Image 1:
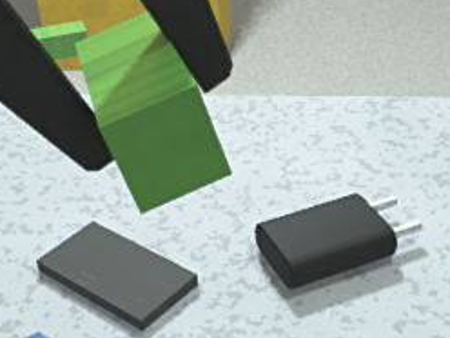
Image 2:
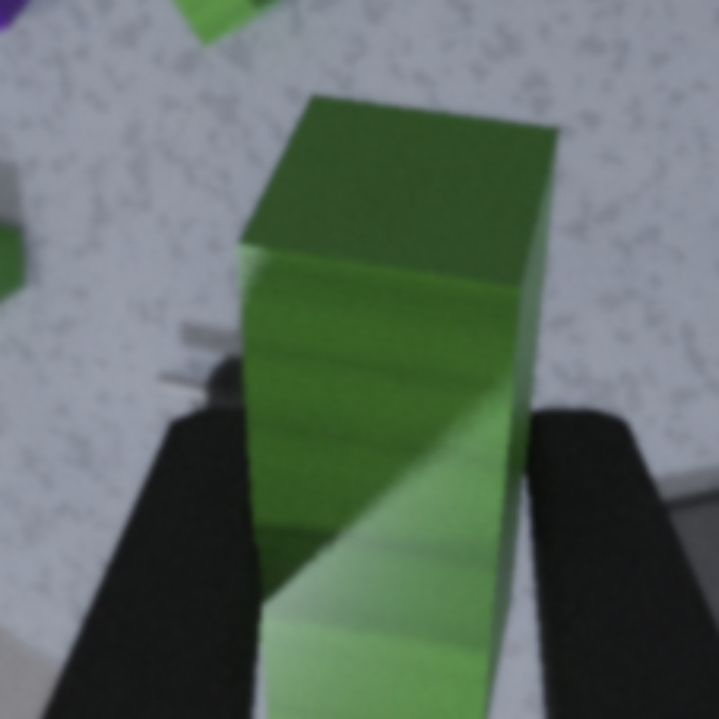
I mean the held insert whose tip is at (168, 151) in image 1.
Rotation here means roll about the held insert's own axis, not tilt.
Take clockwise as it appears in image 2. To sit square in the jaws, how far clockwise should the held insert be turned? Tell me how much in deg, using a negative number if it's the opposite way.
-12.4
